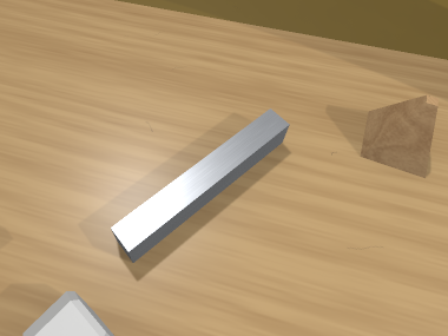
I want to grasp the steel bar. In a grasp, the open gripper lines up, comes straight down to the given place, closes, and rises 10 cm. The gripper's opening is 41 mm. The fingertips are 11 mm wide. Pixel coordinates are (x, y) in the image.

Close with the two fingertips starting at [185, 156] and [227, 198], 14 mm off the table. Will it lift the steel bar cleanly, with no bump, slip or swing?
Yes
